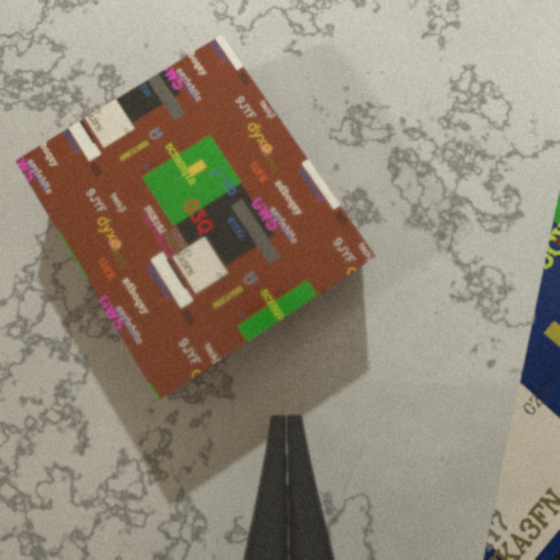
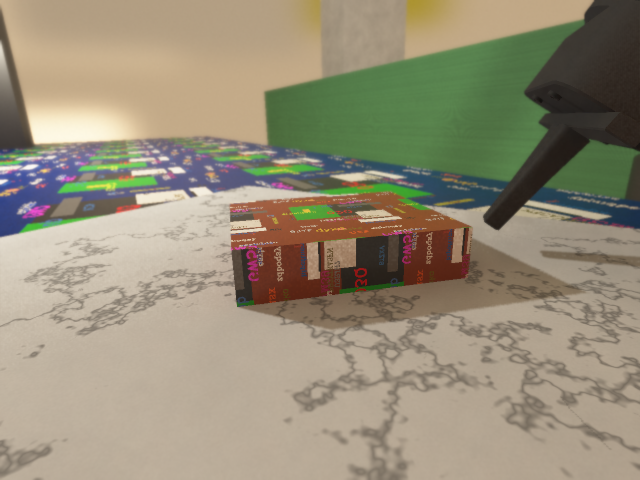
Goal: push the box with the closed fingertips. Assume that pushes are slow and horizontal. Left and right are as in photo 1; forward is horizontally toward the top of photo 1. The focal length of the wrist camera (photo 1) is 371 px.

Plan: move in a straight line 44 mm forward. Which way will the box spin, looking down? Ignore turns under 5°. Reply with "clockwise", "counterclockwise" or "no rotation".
counterclockwise

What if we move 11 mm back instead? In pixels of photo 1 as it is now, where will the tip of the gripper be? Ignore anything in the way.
[286, 458]
